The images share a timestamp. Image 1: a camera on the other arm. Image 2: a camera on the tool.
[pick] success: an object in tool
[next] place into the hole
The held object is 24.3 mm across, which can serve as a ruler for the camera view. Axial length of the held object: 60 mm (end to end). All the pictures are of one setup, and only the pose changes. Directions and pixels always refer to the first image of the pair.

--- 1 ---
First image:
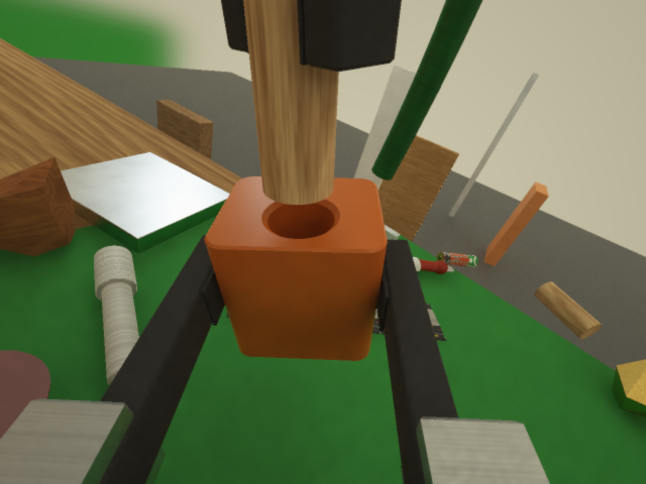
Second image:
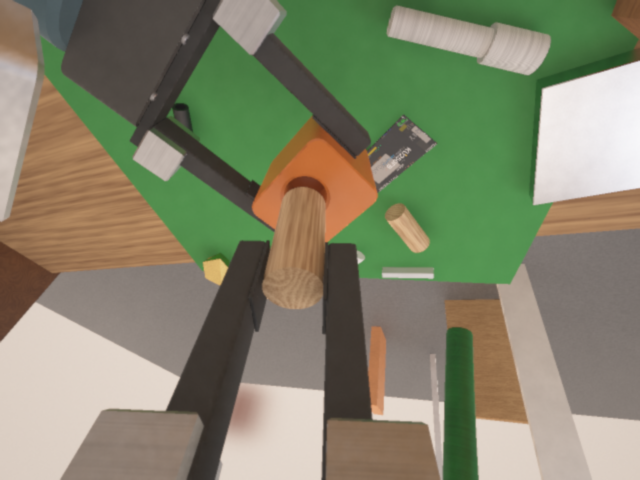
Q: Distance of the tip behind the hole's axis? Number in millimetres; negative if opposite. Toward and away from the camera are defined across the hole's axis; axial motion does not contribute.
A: -0.2
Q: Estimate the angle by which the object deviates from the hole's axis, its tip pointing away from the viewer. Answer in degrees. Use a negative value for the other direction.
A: -2
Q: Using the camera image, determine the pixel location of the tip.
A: (298, 187)
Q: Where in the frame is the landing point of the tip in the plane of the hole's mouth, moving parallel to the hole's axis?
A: (300, 215)

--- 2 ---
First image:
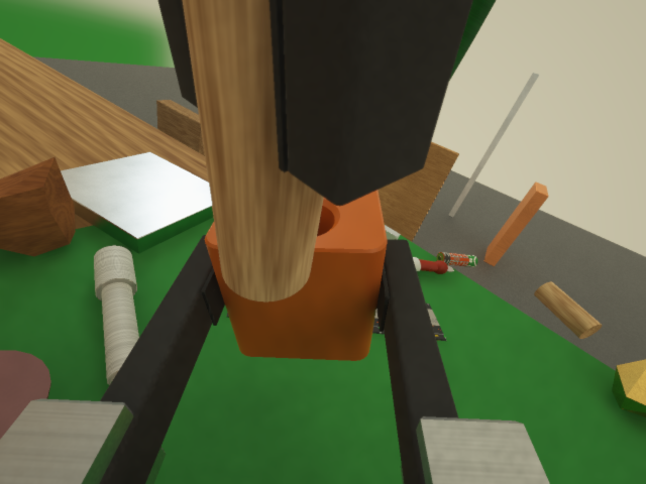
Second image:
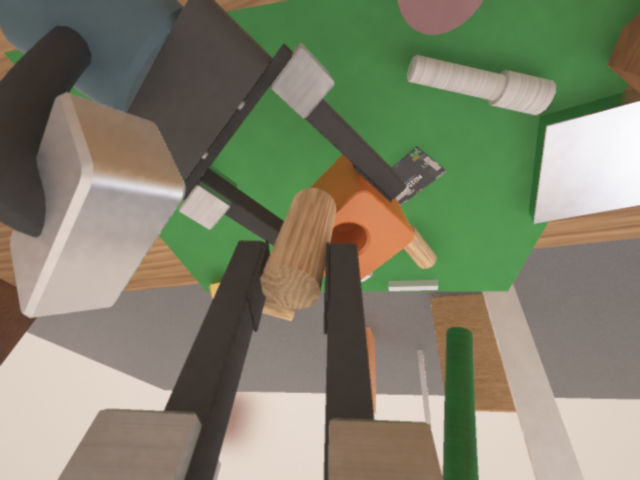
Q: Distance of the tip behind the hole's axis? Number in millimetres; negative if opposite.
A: -31.2
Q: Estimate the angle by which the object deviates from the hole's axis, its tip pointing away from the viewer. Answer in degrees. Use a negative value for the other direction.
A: +7
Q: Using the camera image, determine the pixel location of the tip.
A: (267, 264)
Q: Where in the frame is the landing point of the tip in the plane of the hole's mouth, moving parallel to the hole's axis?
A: (269, 277)

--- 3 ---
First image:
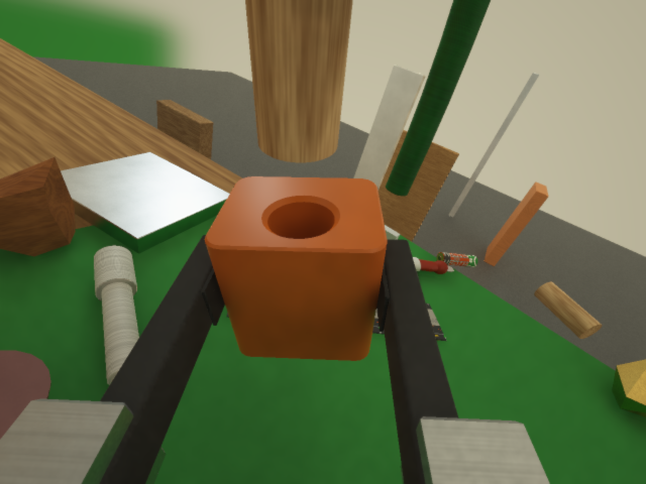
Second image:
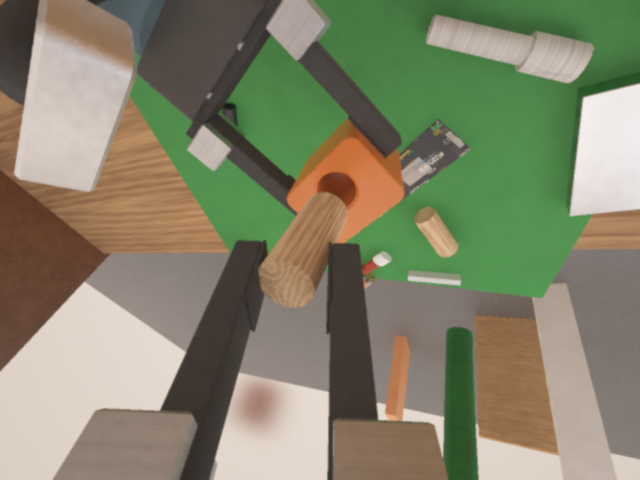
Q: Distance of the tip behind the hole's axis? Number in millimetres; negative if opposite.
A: -2.4
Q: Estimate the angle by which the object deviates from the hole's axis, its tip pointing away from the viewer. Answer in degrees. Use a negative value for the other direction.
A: +6
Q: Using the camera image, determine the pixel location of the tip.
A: (298, 142)
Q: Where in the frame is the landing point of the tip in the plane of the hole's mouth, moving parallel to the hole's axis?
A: (302, 218)

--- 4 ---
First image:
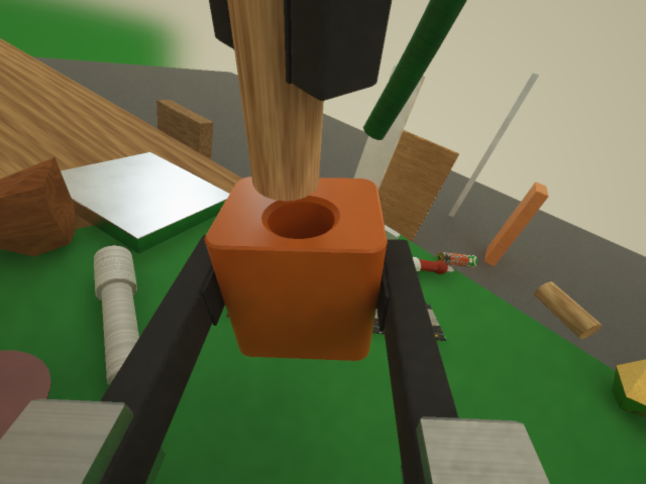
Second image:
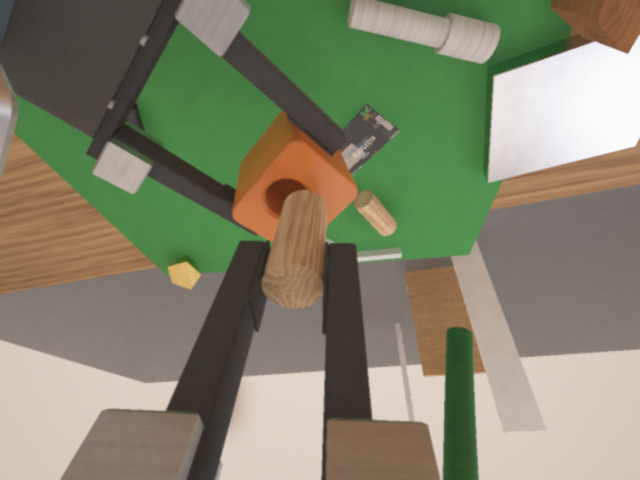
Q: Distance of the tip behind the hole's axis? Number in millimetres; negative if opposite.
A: +8.3
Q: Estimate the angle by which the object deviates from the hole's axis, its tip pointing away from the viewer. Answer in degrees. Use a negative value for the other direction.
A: +10
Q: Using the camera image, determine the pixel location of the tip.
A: (286, 179)
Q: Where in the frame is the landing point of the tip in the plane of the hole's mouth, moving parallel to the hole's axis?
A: (288, 204)
